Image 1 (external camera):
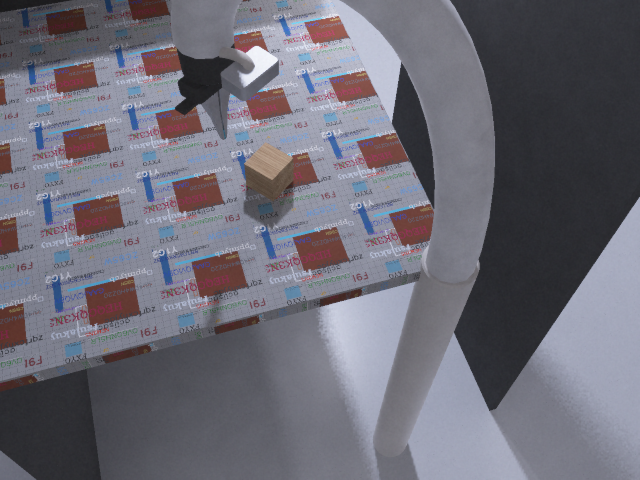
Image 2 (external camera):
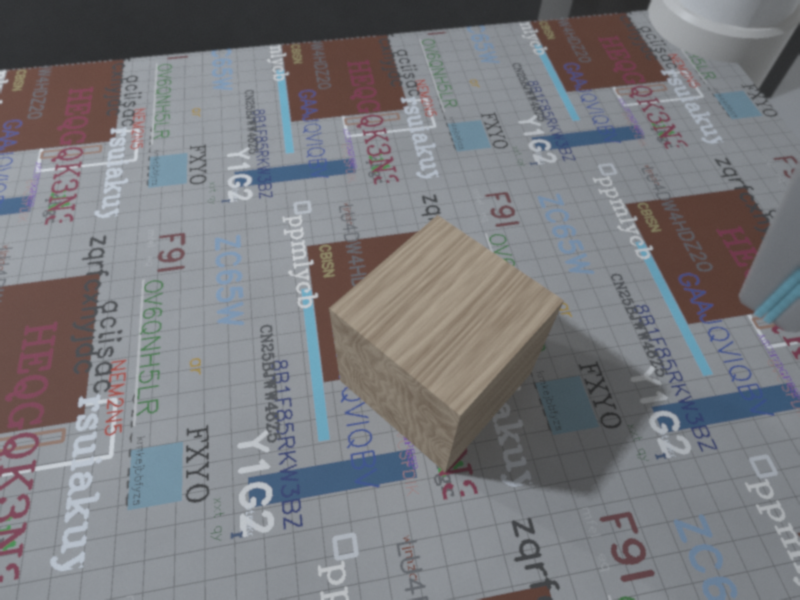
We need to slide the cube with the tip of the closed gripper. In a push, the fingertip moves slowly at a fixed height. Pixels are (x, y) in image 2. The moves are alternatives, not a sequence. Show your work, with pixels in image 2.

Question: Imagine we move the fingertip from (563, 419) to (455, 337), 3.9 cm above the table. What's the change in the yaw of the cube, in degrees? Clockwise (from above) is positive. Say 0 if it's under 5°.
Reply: Center of mass: (441, 344)
Looking along the push, its line passes 0.1 cm right of the center of mass.
That leaves almost no lever to turn it.
Answer: 0

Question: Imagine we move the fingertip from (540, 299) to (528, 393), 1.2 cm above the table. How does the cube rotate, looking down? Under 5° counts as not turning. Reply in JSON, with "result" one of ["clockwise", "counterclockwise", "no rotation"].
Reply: Center of mass: (441, 344)
Looking along the push, its line passes 3.7 cm left of the center of mass.
Pushing on the left turns it clockwise.
Answer: {"result": "clockwise"}

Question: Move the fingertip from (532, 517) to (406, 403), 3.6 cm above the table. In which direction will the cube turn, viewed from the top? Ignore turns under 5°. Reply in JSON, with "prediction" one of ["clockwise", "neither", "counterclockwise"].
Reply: Center of mass: (441, 344)
Looking along the push, its line passes 2.9 cm left of the center of mass.
Pushing on the left turns it clockwise.
Answer: {"prediction": "clockwise"}
